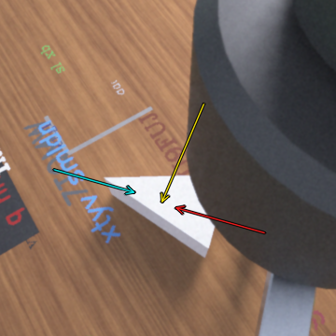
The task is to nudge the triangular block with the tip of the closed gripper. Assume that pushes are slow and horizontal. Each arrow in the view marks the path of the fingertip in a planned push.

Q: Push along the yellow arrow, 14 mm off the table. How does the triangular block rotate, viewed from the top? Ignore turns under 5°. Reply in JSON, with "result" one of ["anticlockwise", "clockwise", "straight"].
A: {"result": "anticlockwise"}
